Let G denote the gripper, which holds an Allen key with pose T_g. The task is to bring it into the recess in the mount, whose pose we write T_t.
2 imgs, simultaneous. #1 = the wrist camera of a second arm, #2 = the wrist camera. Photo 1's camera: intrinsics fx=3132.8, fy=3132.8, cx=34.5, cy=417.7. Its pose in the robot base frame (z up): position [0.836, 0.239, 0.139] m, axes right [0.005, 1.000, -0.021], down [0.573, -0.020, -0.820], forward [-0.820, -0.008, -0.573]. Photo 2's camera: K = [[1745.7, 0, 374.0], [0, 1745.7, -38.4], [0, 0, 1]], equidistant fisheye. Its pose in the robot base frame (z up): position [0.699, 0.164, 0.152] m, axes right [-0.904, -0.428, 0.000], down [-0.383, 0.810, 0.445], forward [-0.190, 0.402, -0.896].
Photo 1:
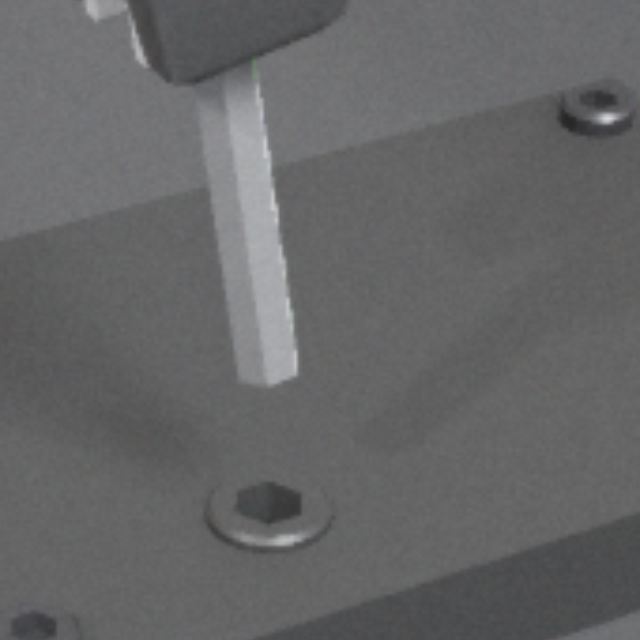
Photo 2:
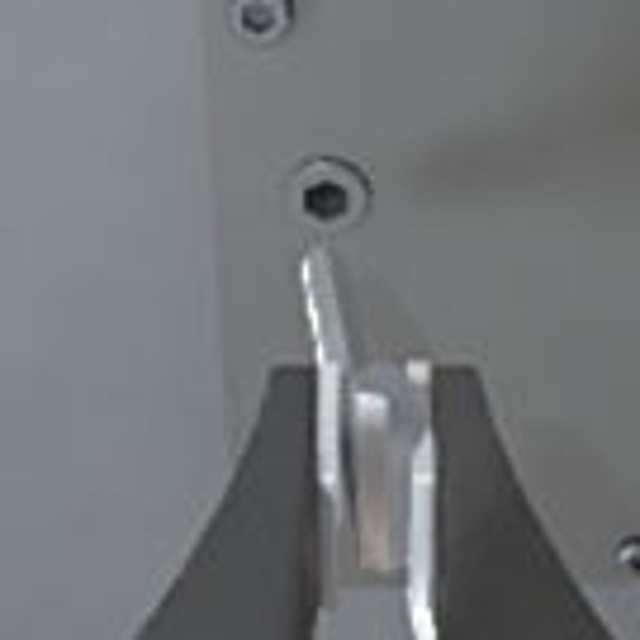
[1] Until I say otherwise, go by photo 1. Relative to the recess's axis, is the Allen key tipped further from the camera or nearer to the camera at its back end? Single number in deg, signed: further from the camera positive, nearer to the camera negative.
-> +4

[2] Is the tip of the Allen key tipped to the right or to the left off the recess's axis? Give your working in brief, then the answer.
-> Tip at (268, 373)
20 mm back along its center line: (229, 104)
If it were straight, that would be at (275, 113)
The difference has a component of 46.8 px to the left
At about 15.71 px/mm, that's 46.8 / 15.71 = 3.0 mm
Its back end leans asin(3.0 / 20) = 9° that way, so its tip points to the right
=> Right

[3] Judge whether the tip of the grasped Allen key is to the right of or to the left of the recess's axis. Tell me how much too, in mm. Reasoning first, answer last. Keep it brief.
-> Tip at (268, 373), recess at (268, 502)
Gap along the axis ≈ 10.9 mm
Pushed straight in, it lands at (265, 503)
Its miss has a component of 3.2 px to the left
Scale that way ≈ 14.49 px/mm
Offset = 3.2 / 14.49 = 0.2 mm
=> Left, 0.2 mm
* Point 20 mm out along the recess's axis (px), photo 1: (275, 257)
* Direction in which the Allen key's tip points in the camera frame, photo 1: [0.16, 0.85, 0.50]
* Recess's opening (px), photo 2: (326, 200)
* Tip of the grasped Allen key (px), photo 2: (324, 264)
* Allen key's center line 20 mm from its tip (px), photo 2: (350, 385)
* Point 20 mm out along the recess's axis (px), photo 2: (321, 327)
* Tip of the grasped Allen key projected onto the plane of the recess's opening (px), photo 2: (326, 199)

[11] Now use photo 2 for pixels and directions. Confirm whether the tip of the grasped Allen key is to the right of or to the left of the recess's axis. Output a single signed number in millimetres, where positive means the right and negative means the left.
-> 0.0

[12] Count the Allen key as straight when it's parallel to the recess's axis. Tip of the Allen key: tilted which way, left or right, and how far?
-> 8° to the left

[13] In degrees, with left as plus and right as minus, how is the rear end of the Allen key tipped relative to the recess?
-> -8°
